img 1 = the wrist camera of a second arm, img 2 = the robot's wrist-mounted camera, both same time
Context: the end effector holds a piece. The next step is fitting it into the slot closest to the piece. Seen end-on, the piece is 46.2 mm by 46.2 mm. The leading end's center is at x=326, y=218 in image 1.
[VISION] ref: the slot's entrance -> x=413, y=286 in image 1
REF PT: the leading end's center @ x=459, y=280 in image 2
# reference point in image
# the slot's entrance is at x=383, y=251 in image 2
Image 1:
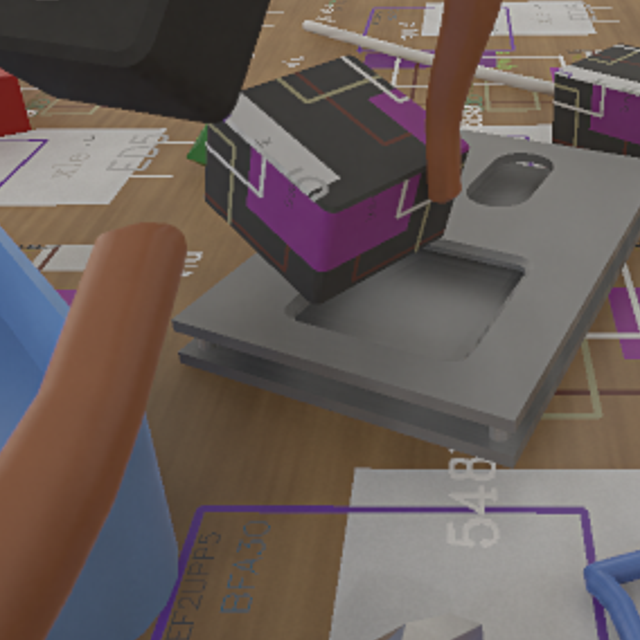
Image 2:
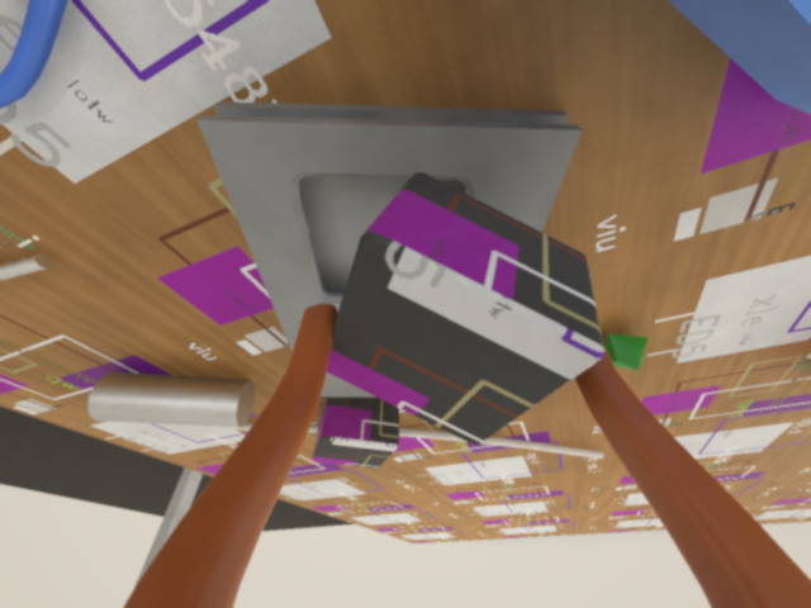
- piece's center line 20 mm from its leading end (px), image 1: x=336, y=159
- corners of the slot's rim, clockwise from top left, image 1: x=286, y=312, x=377, y=228, x=529, y=261, x=458, y=360
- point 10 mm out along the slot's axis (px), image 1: x=411, y=254
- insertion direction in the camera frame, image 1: [0.02, 0.87, 0.49]
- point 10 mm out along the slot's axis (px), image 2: x=382, y=271
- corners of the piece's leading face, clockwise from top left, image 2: x=417, y=171, x=585, y=257, x=489, y=356, x=369, y=296
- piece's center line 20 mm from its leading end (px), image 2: x=444, y=328
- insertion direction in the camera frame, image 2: [0.00, -0.74, 0.67]
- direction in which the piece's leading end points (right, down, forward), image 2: [0.30, -0.62, 0.72]
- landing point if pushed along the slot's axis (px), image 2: x=453, y=239
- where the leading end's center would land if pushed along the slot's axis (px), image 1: x=332, y=277
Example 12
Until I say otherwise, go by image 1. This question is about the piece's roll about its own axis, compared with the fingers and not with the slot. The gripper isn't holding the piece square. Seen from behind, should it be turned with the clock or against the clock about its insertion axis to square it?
It should be turned against the clock.
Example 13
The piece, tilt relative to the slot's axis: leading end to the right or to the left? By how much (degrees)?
left, 12°
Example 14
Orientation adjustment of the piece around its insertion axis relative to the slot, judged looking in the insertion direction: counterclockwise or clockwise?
counterclockwise
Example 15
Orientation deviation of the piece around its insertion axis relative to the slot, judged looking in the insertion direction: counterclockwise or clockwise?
clockwise
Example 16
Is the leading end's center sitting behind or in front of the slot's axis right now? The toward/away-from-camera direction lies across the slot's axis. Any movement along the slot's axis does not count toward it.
behind
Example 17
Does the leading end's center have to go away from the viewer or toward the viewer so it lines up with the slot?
toward
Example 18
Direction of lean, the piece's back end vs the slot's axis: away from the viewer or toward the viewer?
toward
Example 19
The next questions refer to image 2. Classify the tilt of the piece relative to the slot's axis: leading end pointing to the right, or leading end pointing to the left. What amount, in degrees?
right, 17°
